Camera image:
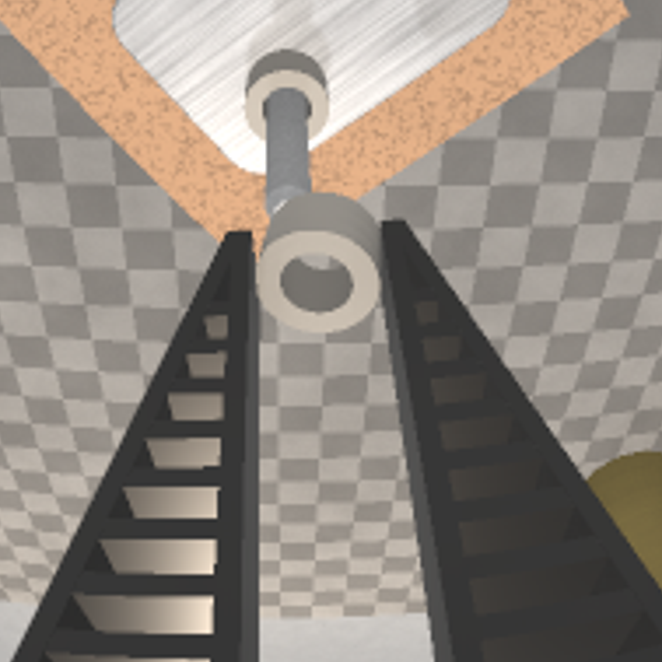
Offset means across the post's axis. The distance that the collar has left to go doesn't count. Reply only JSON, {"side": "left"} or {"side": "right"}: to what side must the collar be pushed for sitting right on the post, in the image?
{"side": "left"}
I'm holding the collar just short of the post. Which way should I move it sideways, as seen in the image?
Left.
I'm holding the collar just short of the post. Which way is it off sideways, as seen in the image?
Right.
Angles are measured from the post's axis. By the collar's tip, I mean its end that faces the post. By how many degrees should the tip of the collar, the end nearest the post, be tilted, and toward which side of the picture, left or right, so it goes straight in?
8.2° to the left
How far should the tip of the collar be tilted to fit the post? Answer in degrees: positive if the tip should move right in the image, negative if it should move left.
-8.2°
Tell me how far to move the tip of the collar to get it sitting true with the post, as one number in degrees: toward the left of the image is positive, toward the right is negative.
8.2°
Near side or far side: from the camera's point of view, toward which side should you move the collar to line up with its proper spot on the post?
Far side
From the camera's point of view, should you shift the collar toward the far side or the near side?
The far side
